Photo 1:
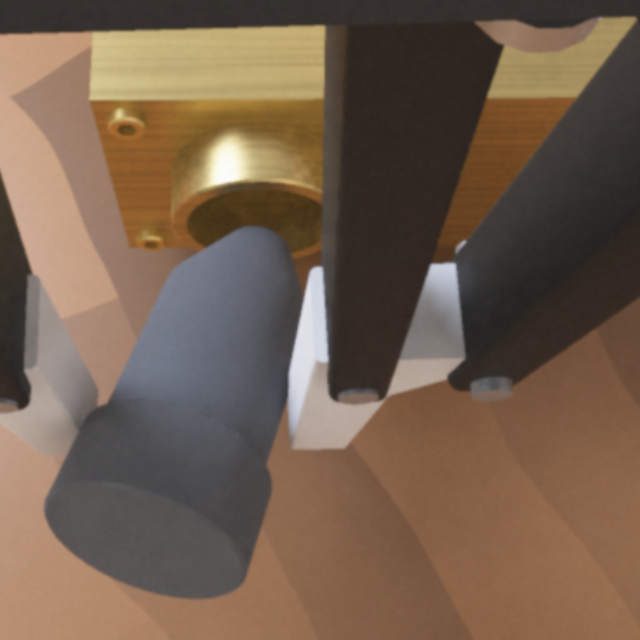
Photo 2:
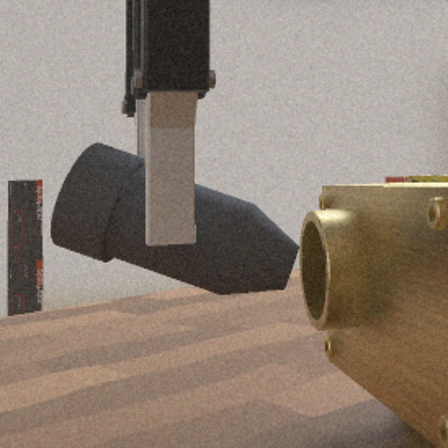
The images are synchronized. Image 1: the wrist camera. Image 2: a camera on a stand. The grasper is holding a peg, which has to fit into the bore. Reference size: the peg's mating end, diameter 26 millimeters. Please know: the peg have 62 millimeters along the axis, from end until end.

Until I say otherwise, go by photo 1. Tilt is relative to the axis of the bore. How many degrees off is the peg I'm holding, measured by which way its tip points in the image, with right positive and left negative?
15°
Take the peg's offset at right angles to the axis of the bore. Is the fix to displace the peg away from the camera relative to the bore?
Yes
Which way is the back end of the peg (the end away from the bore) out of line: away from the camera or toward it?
Toward it
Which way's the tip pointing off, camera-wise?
Away from the camera.
